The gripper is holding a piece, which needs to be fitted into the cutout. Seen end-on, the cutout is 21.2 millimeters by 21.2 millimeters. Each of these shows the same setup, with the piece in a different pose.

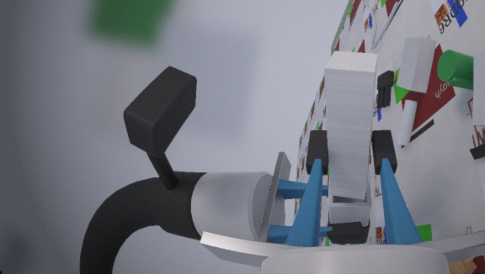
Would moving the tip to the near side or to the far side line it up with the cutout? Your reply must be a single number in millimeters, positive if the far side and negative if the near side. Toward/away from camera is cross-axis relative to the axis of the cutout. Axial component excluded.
3.7
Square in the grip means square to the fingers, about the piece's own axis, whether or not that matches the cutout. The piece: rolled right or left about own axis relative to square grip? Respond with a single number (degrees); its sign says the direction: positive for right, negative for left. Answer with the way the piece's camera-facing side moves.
-10.4
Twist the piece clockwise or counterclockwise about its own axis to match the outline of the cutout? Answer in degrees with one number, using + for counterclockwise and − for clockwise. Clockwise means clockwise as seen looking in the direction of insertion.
10.4
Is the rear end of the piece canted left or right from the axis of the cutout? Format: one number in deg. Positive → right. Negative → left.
-0.3

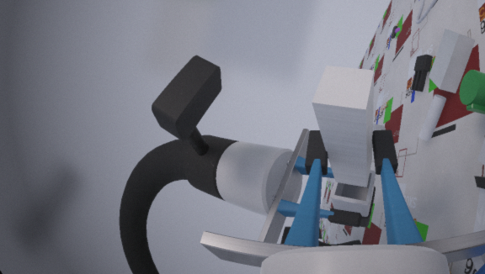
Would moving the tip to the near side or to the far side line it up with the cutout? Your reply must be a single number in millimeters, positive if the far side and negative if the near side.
-2.8
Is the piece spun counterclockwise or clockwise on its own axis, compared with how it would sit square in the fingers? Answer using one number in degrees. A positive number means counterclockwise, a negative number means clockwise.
-12.7
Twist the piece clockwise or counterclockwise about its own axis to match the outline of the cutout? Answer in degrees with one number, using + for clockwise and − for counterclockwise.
0.9
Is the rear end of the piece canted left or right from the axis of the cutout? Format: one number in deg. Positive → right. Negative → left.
-1.6

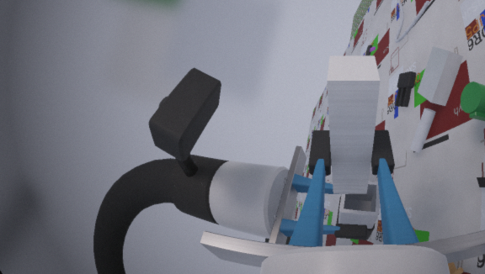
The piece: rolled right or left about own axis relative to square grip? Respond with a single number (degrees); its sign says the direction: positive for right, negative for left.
0.0
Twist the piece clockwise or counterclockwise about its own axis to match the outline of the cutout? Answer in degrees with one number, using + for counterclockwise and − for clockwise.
-6.6
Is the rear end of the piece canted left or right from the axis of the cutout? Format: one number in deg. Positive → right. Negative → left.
-3.6
